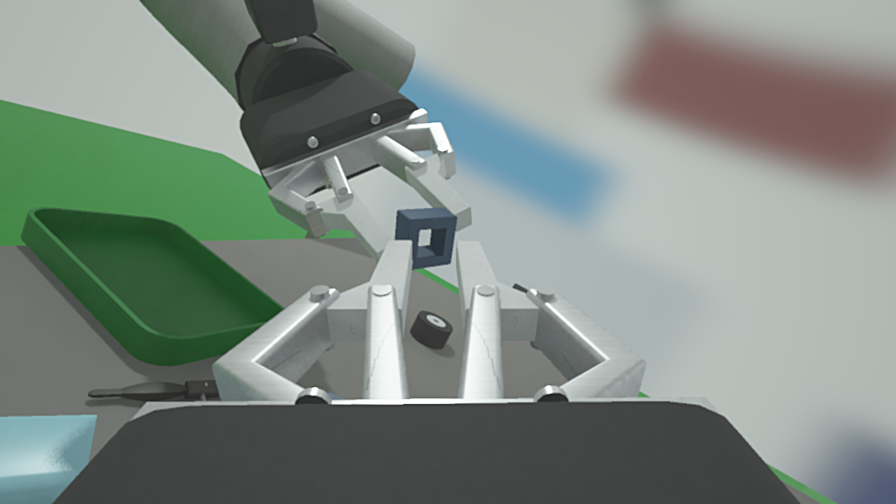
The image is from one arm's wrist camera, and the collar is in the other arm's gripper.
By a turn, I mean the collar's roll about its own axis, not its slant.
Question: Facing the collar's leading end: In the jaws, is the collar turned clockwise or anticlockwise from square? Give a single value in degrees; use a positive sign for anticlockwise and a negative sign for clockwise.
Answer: -23
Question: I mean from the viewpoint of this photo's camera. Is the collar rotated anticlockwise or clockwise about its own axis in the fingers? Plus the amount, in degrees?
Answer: 23° clockwise
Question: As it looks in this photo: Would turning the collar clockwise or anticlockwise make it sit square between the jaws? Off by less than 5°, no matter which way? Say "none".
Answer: anticlockwise
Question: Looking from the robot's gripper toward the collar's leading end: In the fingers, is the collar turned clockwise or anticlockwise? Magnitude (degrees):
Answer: 23° anticlockwise
